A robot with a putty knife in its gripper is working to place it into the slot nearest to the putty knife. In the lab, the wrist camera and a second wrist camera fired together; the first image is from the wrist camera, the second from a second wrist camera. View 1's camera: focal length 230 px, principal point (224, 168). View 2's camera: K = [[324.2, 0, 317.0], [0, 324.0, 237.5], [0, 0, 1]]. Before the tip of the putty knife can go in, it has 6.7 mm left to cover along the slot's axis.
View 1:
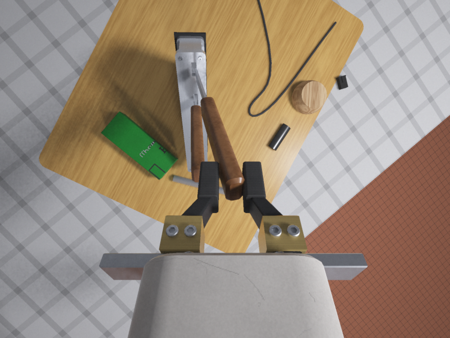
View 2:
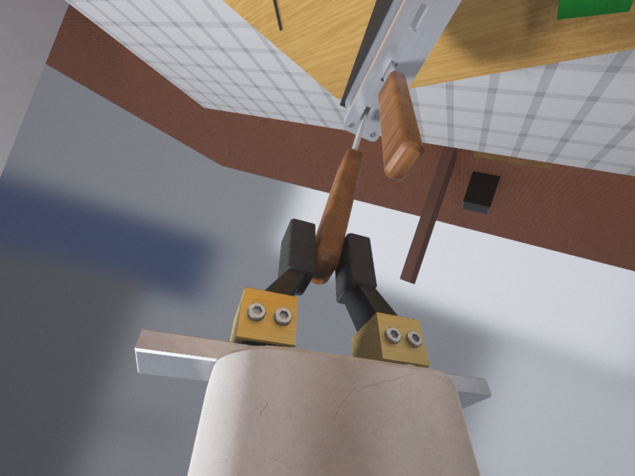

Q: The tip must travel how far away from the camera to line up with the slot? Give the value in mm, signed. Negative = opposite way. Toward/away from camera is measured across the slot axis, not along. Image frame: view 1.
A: 0
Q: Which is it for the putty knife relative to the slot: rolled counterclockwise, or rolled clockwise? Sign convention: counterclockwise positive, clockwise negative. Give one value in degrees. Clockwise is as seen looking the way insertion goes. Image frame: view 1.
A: 2.5
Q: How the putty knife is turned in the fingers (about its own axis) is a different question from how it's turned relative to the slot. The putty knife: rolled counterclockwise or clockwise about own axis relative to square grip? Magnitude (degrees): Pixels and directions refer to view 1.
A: 0.0°
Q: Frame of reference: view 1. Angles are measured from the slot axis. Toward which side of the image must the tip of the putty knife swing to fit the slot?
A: Right
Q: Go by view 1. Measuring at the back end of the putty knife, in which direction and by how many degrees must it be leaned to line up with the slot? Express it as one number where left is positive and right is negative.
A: +7.4°
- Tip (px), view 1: (195, 72)
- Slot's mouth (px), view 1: (194, 69)
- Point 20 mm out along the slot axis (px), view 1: (194, 78)
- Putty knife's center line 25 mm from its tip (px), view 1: (199, 84)
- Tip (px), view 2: (363, 119)
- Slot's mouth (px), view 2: (365, 115)
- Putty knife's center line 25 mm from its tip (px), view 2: (358, 134)
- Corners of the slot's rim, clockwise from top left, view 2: (366, 106), (372, 108), (363, 125), (357, 122)
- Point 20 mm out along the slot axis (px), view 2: (365, 128)
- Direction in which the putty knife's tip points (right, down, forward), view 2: [0.22, -0.66, 0.72]
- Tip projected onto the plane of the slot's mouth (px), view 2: (363, 115)
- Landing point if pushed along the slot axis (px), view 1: (195, 69)
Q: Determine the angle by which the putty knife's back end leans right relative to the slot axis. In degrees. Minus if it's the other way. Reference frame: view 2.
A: -6.6
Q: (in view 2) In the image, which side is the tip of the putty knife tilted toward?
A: Right
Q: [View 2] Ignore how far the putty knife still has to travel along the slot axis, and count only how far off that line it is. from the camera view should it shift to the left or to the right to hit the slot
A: to the right
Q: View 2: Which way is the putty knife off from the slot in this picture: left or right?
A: left
